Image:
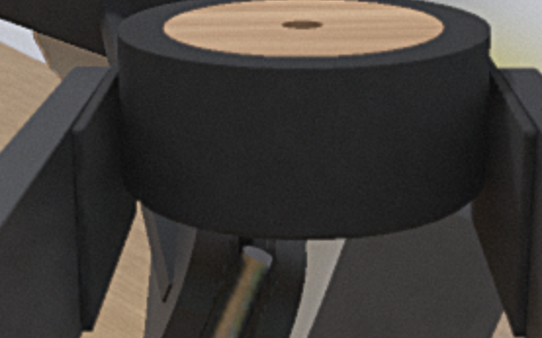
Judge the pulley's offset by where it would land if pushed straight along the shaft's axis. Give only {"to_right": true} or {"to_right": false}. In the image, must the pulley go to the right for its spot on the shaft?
{"to_right": false}

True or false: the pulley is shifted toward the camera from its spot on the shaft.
True

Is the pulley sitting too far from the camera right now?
No

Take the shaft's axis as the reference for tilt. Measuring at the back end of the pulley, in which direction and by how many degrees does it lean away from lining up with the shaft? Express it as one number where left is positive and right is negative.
+22°

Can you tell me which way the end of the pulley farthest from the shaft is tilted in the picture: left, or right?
Left
